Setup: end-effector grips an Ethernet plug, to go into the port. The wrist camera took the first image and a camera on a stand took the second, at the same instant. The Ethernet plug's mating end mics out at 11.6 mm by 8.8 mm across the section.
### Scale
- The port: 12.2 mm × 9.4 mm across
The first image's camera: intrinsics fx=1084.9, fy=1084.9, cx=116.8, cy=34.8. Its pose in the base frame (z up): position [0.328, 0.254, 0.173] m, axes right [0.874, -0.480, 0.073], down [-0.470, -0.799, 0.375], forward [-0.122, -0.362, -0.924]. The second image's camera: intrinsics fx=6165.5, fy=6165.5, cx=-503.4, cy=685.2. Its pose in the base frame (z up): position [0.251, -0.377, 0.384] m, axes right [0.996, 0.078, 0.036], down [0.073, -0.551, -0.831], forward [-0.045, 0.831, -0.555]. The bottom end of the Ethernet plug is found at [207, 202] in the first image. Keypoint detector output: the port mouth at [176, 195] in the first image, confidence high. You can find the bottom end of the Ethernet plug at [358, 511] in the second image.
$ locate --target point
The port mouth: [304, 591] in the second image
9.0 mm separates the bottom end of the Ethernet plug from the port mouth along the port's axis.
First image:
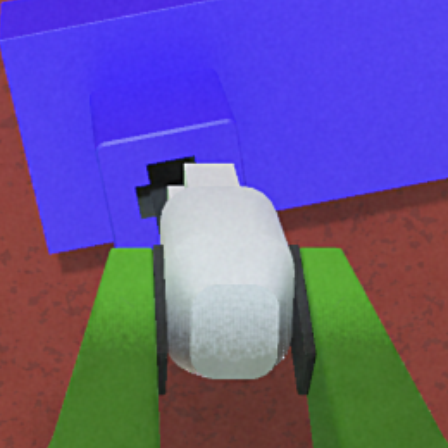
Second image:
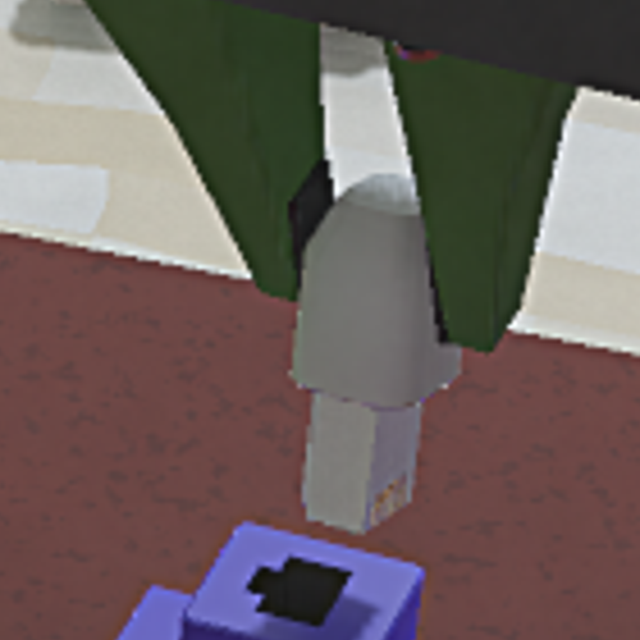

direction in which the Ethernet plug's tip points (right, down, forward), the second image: [-0.05, 0.91, 0.42]
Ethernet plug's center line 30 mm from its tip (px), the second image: [390, 242]
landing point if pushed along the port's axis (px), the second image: [348, 583]
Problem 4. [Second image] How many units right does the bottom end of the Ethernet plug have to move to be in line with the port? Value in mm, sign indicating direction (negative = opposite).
-4.5
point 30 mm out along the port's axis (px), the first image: [207, 322]
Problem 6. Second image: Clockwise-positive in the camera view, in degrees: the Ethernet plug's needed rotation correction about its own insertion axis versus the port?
-10°
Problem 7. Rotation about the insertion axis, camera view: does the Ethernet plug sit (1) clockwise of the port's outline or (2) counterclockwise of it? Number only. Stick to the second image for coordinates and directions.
1
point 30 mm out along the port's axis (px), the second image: [336, 345]
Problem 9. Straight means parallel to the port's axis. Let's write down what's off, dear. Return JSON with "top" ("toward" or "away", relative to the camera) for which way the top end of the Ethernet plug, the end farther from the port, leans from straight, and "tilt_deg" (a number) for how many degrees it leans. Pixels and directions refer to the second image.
{"top": "away", "tilt_deg": 9}
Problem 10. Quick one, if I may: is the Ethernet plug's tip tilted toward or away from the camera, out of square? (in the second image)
Toward
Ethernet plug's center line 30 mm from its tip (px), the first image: [229, 308]
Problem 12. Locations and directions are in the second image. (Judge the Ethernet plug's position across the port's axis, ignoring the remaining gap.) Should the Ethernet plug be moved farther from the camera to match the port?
No
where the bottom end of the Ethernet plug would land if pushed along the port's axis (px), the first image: [198, 170]
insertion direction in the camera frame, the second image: [-0.04, 0.83, 0.55]
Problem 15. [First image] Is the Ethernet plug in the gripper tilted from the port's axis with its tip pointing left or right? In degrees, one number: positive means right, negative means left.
2
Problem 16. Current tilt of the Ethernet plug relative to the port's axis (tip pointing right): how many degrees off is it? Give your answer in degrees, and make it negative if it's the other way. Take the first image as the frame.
2
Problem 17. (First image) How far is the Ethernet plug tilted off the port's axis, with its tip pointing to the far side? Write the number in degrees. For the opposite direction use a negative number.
9
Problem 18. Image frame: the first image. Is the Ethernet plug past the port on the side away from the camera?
No
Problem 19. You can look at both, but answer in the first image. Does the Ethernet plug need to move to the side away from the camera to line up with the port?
Yes
